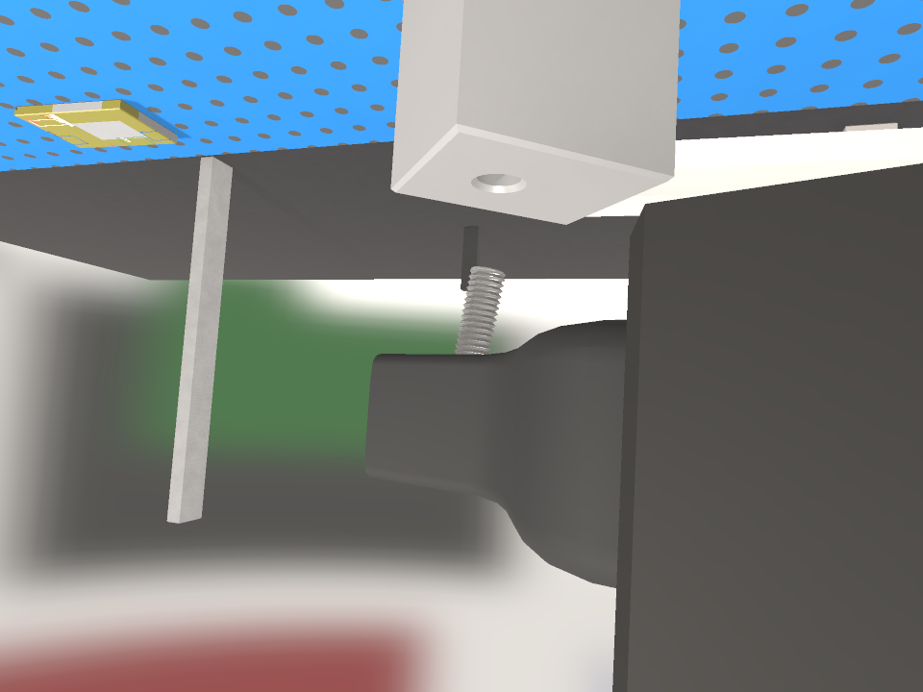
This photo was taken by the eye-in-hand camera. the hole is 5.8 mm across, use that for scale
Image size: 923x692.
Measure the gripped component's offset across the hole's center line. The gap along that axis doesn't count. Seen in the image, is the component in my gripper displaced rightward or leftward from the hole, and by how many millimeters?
Leftward, 1 mm

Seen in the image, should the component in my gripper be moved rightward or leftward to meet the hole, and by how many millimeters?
Rightward, 1 mm

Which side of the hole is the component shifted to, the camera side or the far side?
The far side, 4 mm.

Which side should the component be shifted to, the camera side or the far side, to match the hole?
The camera side, 4 mm.

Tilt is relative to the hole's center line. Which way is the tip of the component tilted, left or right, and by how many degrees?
Right, 8 degrees
